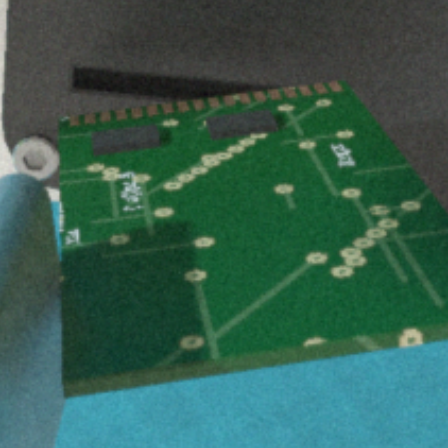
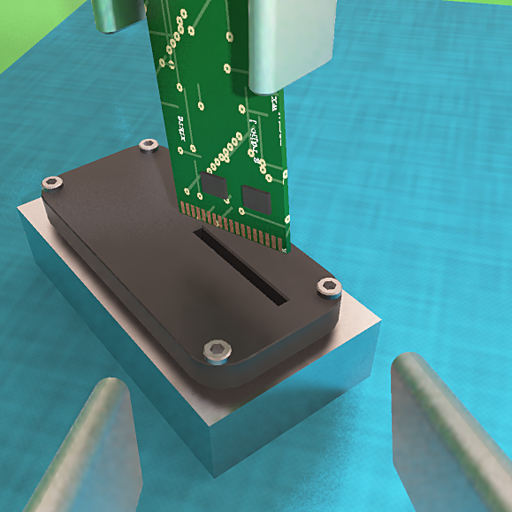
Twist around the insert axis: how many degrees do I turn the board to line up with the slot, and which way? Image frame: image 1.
11.3°, clockwise
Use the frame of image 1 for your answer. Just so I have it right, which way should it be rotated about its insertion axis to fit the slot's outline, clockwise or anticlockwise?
Clockwise
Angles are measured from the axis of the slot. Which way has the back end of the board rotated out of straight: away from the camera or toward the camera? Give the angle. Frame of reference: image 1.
Away from the camera, 1.6°
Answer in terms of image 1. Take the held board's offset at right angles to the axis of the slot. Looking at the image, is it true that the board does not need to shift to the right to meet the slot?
No
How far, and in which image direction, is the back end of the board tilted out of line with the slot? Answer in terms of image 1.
8.2° to the right
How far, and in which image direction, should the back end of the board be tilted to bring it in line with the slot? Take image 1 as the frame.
8.2° to the left
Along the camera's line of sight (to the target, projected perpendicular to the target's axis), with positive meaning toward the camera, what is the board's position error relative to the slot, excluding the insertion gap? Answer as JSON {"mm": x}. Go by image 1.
{"mm": 2.1}
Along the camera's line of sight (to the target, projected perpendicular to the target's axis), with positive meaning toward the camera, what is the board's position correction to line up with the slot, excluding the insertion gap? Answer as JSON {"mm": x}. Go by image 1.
{"mm": -2.1}
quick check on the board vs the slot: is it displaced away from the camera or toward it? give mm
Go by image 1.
toward the camera, 2.1 mm
